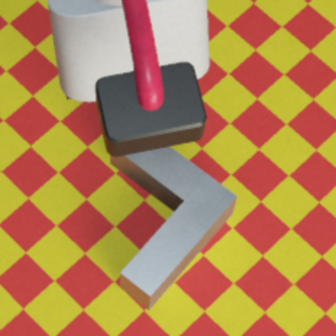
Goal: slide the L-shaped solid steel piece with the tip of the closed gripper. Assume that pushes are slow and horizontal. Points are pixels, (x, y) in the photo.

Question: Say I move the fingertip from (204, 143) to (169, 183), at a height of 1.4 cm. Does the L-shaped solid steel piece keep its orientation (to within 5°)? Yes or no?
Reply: No
